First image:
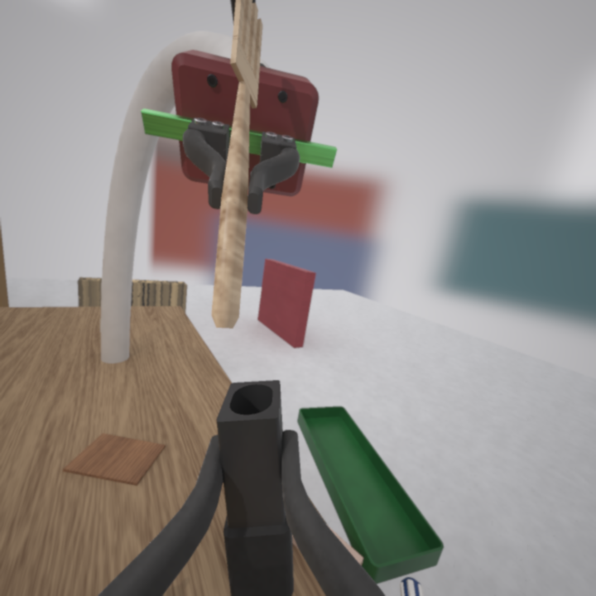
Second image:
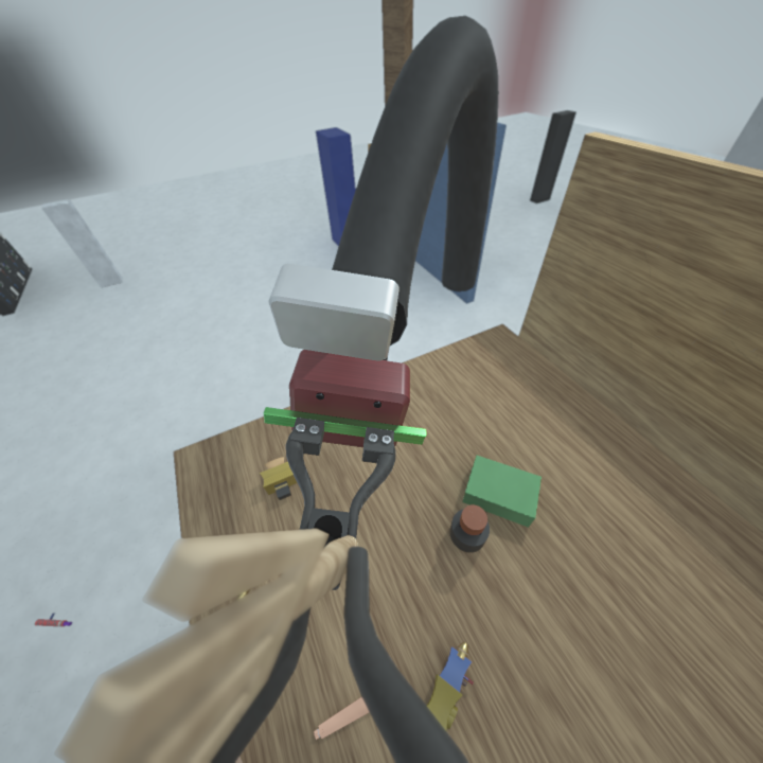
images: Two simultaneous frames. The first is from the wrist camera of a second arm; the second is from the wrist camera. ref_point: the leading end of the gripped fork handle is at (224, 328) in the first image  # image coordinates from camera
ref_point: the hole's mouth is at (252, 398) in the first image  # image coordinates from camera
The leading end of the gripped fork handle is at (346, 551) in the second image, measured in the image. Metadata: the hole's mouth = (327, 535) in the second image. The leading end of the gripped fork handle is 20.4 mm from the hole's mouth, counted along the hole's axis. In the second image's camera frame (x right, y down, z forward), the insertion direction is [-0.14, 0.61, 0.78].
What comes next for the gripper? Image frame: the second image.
Tilt the gripped fork handle's rear end 7° right and 16° toward the top of the picture, pivoting on its leading end. Twist it 17° counterclockwise, as seen from its rear end. Move the gripped fork handle 8.1 mm left and 11.0 mm toward the top of the picture. Then guide it straight in.
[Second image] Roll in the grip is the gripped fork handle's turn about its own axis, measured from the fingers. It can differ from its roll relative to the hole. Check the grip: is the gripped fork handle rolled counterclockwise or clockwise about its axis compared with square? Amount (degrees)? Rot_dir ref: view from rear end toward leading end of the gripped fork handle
25° clockwise
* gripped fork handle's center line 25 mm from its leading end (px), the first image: (230, 255)
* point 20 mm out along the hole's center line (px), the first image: (247, 337)
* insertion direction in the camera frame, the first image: [0.04, 0.98, 0.20]
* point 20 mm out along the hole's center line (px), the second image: (328, 521)
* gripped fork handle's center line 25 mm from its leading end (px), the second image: (340, 557)
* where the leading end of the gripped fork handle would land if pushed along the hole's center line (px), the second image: (343, 562)
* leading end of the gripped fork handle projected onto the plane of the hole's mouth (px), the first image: (230, 383)
